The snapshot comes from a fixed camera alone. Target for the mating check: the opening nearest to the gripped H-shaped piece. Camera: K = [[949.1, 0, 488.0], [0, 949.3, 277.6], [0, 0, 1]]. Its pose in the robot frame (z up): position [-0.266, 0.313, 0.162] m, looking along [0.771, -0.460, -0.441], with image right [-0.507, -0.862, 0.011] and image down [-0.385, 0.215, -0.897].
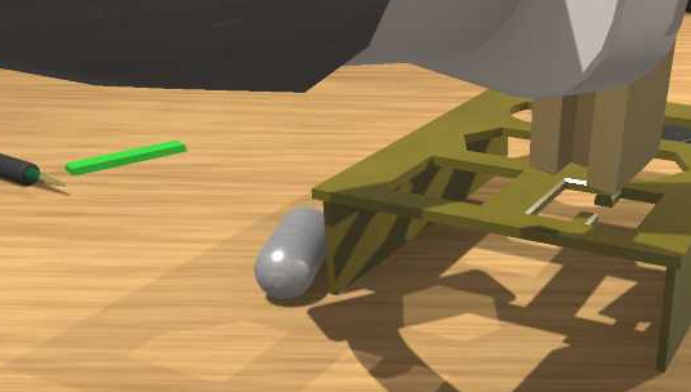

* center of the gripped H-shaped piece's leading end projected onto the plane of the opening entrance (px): (591, 209)
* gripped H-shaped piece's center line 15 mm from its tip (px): (598, 121)
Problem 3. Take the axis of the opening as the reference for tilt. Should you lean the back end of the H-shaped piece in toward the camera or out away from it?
away
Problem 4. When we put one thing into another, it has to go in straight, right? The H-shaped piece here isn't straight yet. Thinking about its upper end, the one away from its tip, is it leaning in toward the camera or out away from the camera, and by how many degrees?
In toward the camera, 11 degrees.
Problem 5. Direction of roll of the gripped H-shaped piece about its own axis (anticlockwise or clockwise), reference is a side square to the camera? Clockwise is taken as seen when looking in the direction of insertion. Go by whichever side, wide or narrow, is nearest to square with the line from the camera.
clockwise
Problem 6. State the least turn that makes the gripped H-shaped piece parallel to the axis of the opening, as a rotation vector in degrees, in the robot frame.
[5, 10, 0]
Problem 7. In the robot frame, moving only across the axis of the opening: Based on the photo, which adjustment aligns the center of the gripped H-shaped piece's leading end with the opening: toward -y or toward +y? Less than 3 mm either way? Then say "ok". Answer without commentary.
-y
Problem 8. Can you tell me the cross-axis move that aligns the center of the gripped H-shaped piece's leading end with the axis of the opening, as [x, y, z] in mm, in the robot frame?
[3.2, -4.7, 0.0]
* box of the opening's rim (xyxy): [529, 180, 660, 229]
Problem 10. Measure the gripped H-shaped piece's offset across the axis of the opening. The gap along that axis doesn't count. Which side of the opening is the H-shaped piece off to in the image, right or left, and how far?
Left, 2 mm
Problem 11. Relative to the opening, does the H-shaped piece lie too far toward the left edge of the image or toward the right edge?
It lies too far toward the left edge.
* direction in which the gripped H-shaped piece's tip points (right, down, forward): [-0.03, 0.79, 0.61]
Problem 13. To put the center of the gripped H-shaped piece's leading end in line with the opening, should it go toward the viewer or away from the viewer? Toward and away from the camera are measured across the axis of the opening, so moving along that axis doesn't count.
away
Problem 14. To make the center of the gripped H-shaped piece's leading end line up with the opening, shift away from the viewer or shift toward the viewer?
away
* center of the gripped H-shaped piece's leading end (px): (594, 162)
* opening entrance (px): (596, 203)
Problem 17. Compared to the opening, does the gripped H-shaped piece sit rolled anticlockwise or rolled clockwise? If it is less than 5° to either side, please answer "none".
clockwise
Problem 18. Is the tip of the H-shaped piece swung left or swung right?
It's swung left.
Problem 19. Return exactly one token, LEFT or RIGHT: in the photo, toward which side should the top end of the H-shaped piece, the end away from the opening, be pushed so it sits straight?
LEFT
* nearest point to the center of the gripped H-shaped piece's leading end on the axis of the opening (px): (599, 157)
